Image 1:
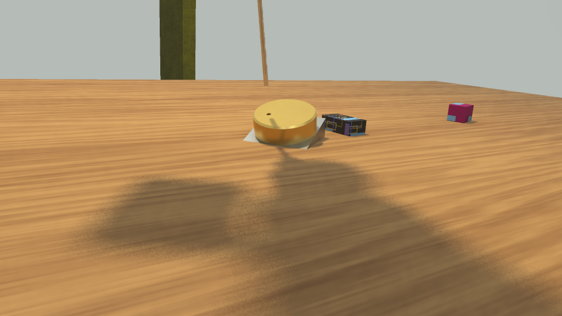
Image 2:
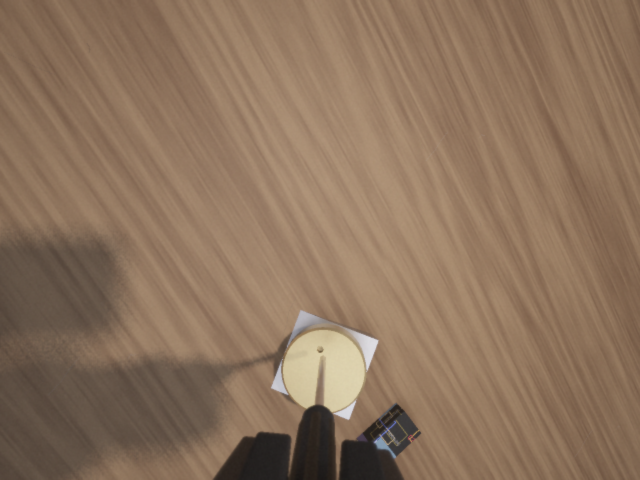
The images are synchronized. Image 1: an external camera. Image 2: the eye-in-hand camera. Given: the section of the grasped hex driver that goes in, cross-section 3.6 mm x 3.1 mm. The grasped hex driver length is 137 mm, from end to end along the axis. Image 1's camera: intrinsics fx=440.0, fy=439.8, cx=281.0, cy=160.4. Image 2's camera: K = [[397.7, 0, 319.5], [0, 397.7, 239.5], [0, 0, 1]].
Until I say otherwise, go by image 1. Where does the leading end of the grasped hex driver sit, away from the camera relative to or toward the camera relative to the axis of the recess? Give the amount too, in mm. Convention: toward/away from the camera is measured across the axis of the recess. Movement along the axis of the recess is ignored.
Away, 2.5 mm

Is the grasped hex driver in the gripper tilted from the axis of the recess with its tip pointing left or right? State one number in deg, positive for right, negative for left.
-0.3

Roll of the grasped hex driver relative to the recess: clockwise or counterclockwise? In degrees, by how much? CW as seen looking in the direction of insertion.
Can't tell exactly from this view: somewhere between 11.0° clockwise and 28.0° counterclockwise. I'd look again from closer, or from another side.

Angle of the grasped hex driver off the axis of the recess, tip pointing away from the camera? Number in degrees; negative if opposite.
-1.4
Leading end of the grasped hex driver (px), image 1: (266, 85)
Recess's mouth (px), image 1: (268, 114)
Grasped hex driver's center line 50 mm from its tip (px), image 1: (261, 18)
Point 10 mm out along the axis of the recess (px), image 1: (267, 102)
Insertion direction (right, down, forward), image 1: [0.06, 0.84, 0.54]
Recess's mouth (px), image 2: (320, 349)
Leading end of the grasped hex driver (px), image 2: (322, 358)
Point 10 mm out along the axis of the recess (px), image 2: (319, 353)
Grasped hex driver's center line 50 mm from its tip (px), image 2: (320, 389)
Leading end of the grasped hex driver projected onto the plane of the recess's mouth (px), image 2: (324, 349)
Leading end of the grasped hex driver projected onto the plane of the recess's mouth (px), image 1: (268, 112)
